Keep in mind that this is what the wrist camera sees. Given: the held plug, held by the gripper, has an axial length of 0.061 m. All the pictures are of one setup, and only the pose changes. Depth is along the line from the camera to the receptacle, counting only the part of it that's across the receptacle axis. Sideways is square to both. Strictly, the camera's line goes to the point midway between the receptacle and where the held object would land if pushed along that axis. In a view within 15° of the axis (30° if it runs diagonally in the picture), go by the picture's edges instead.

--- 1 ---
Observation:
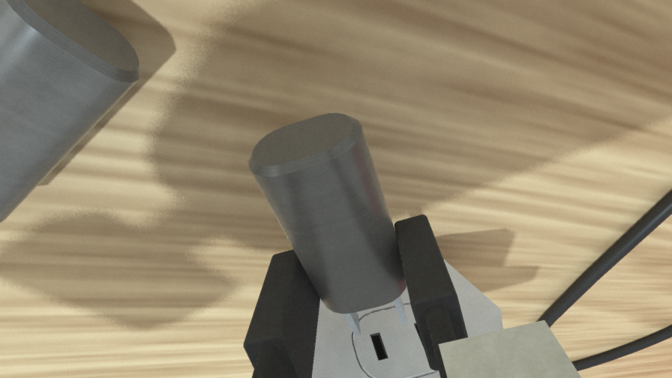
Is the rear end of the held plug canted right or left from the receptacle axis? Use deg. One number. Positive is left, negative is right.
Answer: 16
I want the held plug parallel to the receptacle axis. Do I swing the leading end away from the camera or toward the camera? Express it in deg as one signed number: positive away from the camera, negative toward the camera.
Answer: 2
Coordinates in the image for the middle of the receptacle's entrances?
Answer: (401, 340)
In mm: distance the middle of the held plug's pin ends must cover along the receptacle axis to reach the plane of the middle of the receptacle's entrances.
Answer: 5.1 mm

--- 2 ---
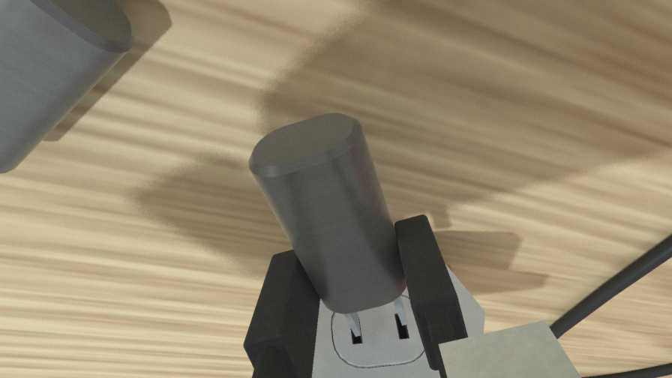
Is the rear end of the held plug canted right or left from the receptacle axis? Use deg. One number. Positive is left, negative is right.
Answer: 16
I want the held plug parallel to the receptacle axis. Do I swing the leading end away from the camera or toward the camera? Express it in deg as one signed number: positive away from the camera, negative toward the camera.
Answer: 5
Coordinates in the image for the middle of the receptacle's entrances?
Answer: (378, 328)
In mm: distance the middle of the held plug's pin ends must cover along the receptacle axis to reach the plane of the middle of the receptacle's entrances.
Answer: 4.2 mm

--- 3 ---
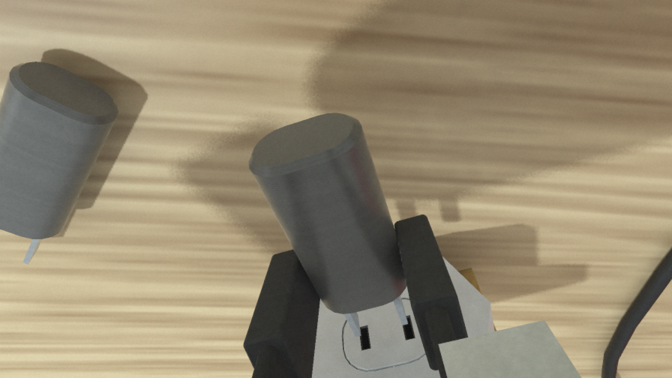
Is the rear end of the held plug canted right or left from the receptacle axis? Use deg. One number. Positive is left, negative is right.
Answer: 0
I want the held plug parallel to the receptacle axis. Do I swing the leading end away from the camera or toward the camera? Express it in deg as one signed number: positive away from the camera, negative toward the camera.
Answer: 0
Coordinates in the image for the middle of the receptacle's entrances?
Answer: (386, 332)
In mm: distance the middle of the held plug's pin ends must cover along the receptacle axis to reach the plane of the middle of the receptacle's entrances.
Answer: 9.5 mm

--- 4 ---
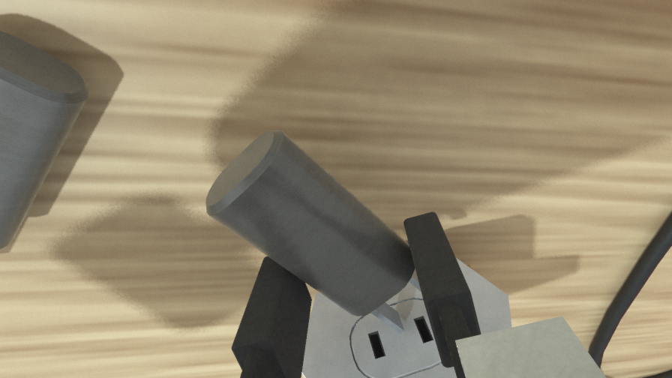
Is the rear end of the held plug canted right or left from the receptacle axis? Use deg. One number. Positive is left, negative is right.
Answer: 27
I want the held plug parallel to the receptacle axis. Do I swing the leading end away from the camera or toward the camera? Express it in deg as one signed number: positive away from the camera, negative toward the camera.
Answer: 3
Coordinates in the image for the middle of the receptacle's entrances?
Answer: (399, 336)
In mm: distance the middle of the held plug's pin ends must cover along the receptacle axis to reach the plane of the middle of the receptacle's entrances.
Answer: 3.4 mm

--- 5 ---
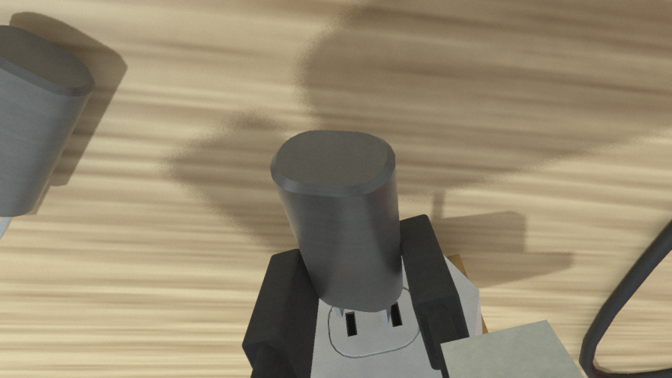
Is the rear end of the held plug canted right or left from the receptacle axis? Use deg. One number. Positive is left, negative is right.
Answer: -4
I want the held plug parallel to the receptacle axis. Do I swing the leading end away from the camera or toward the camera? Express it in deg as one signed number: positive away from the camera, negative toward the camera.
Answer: -8
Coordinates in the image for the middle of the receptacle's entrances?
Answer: (373, 318)
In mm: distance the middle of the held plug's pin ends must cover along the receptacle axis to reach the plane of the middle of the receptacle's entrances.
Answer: 3.9 mm

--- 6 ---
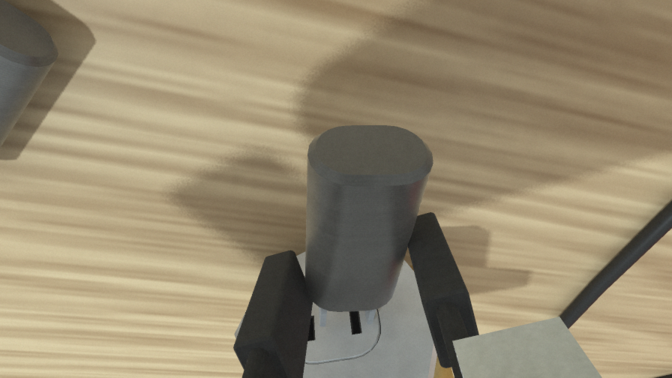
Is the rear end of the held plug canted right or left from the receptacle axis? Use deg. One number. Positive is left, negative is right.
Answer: -10
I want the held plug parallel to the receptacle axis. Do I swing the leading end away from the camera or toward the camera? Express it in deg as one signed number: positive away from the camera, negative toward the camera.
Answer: -6
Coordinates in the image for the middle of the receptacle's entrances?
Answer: (332, 324)
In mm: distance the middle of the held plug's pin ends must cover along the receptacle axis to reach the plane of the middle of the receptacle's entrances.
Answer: 1.7 mm

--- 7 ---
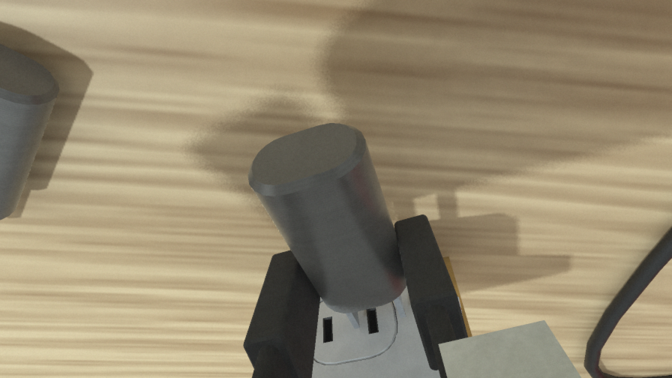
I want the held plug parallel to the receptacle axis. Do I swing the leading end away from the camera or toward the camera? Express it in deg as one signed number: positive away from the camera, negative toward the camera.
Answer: -3
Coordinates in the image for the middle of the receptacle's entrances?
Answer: (349, 325)
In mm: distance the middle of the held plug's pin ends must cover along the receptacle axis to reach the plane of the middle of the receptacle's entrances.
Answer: 0.9 mm

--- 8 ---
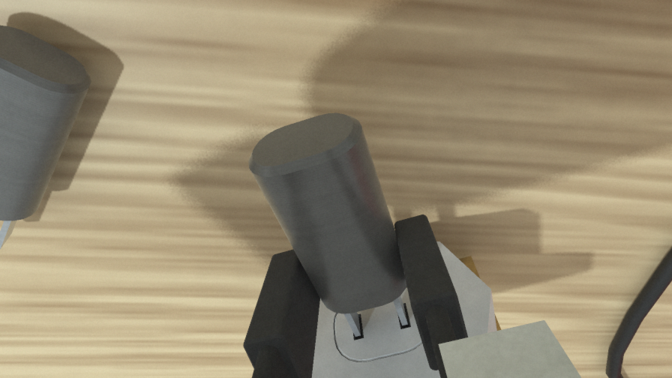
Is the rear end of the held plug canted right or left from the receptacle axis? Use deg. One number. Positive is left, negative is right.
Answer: 0
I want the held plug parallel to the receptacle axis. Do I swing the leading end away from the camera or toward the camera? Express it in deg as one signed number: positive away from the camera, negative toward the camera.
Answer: 0
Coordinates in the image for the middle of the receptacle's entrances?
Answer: (380, 321)
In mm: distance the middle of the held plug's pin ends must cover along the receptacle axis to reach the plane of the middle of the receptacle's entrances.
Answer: 0.2 mm
